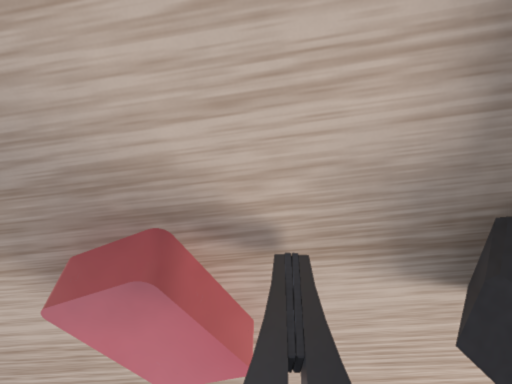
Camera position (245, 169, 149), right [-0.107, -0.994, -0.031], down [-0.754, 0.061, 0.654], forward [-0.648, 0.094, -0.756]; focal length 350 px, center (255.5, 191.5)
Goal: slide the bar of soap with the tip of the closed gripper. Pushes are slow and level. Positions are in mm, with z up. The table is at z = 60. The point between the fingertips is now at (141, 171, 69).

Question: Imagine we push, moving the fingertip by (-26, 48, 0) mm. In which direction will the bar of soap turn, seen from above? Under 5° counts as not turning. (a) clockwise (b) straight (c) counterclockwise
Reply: b

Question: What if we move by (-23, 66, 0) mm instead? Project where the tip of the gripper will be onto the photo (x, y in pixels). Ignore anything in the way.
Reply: (137, 302)

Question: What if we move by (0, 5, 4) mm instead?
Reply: (275, 272)
